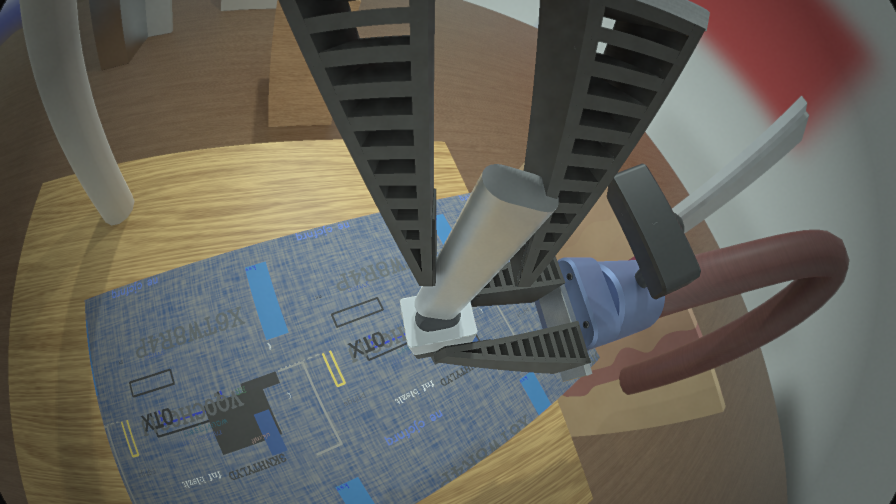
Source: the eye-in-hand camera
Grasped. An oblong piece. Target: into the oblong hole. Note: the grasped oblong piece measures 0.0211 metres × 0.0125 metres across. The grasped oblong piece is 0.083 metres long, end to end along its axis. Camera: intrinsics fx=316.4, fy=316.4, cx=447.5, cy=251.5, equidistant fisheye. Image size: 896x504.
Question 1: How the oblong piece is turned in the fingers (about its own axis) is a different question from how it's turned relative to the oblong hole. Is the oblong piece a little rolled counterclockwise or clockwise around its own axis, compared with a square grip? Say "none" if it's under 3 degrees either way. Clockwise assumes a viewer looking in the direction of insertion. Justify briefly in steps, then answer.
Across its tip, its midline runs from (414, 302) to (458, 308)
Square in the fingers, that would run from (414, 303) to (458, 307)
So it's rolled about 2° clockwise
Final answer: none
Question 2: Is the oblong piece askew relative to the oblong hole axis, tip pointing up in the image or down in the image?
Down
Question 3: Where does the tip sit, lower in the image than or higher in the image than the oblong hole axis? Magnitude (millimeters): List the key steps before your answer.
Tip at (436, 305), oblong hole at (438, 316)
Gap along the axis ≈ 4.0 mm
Pushed straight in, it lands at (437, 308)
Its miss has a component of 8.5 px up in the image
Scale that way ≈ 2.06 px/mm
Offset = 8.5 / 2.06 = 4.1 mm
Final answer: Higher, 4.1 mm
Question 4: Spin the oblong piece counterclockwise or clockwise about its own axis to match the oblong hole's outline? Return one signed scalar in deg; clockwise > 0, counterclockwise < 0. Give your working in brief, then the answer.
Across its tip, its midline runs from (414, 302) to (458, 308)
Matched to the oblong hole, that would run from (414, 308) to (458, 303)
So it's rolled about 15° clockwise
Final answer: -15
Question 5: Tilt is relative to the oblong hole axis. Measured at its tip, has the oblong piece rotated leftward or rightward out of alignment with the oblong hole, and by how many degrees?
Leftward, 15°
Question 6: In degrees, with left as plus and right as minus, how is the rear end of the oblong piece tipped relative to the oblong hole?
-15°
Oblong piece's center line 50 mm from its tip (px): (475, 253)
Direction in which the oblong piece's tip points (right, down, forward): [-0.28, 0.48, 0.83]
